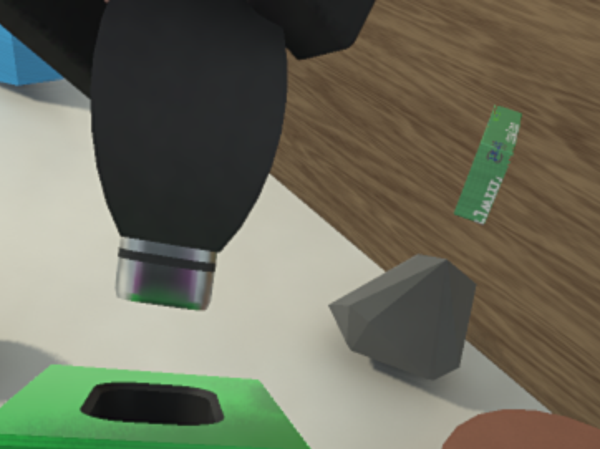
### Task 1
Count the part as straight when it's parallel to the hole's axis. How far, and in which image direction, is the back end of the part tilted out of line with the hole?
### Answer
3° to the right
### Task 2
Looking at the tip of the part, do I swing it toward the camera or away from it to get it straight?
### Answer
Toward
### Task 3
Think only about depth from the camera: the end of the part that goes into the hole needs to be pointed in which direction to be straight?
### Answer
Toward the camera
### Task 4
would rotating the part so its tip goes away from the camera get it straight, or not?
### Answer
no
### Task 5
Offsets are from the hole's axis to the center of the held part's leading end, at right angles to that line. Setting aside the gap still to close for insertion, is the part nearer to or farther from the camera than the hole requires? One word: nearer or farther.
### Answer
farther
